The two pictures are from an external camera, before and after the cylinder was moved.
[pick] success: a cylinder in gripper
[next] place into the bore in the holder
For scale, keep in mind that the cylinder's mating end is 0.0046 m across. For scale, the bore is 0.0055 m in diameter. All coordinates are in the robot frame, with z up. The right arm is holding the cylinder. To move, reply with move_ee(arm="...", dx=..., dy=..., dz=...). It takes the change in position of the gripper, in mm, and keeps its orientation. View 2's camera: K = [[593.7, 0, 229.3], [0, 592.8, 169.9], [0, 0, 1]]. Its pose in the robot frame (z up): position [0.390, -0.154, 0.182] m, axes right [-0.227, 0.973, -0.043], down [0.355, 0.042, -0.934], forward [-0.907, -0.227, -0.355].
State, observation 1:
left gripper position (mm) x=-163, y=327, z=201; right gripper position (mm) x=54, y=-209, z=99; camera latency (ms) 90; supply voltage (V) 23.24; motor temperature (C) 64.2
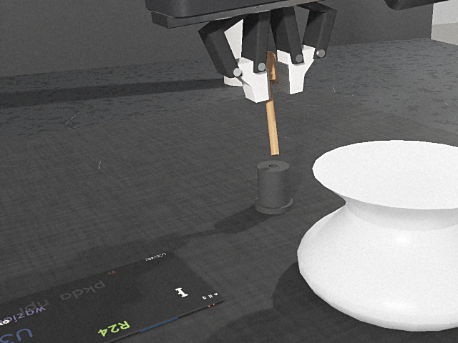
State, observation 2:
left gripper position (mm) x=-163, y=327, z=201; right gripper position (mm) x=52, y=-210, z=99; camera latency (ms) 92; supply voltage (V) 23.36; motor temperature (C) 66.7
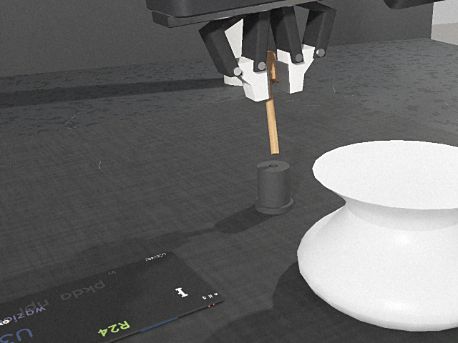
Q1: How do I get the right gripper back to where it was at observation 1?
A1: move_ee(arm="right", dx=2, dy=1, dz=0)
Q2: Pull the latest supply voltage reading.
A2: 23.36 V
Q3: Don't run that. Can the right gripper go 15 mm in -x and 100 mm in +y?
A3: move_ee(arm="right", dx=-15, dy=100, dz=0)
